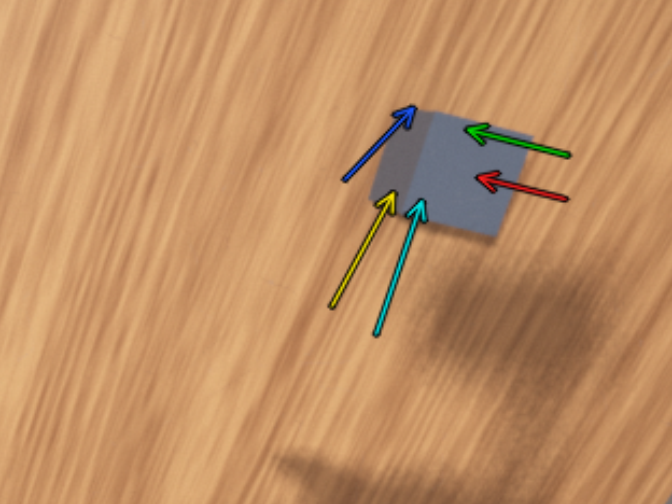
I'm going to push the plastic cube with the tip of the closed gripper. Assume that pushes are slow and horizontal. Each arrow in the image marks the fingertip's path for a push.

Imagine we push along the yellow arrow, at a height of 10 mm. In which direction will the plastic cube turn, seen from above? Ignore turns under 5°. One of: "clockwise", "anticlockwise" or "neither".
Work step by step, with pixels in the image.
The push goes from (331, 306) to (393, 194).
In the image, it goes mostly up.
The center of mass is at (443, 170). Projected to the push's height, it's at (437, 168).
The push's line passes left of the center of mass.
Pushing up, left of the center of mass, turns it clockwise.
Answer: clockwise
